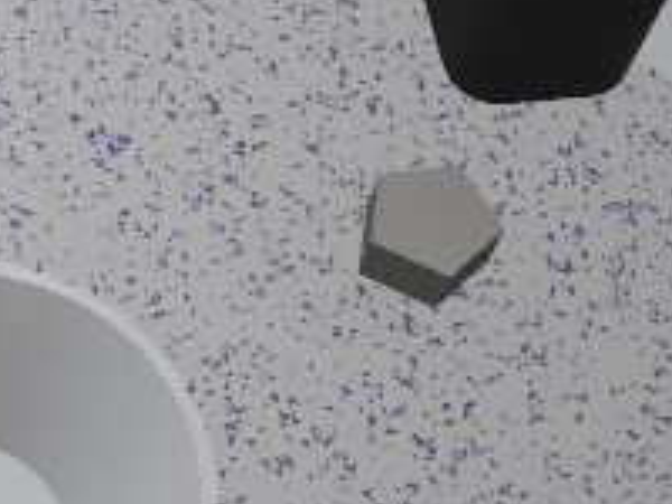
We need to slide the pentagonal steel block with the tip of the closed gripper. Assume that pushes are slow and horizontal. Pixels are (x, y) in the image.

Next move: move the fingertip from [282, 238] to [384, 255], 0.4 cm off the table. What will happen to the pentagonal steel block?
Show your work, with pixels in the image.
In the image, it goes mostly right.
The center of mass is at [425, 233]. Projected to the push's height, it's at [422, 240].
The push's line passes below the center of mass.
Pushing right, below the center of mass, turns it counterclockwise.
Answer: It slides, and turns counterclockwise by about 20° (seen from above).
